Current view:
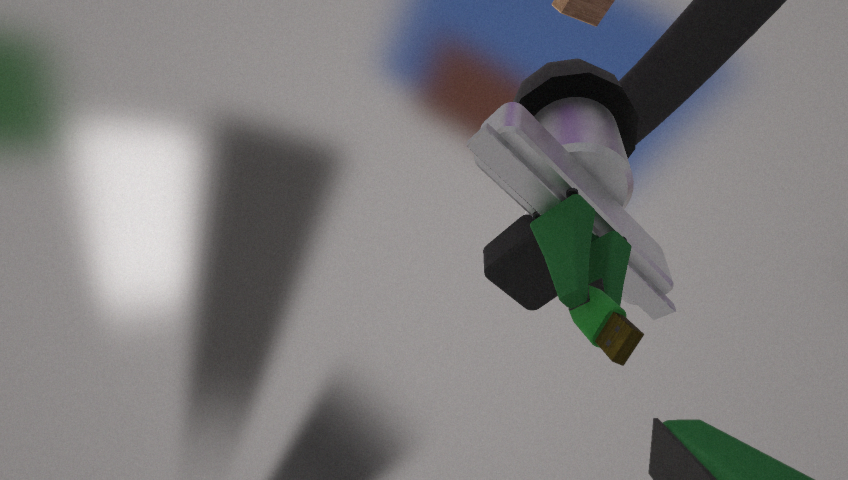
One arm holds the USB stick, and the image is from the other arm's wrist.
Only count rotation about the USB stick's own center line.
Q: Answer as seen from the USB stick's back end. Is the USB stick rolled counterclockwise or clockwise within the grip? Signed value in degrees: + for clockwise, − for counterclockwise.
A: 17
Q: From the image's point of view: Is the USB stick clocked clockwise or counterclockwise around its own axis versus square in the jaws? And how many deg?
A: 17° counterclockwise
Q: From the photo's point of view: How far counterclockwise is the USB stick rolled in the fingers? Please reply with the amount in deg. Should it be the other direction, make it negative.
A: 17
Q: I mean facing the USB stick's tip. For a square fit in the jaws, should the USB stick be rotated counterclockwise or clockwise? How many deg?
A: 17° clockwise
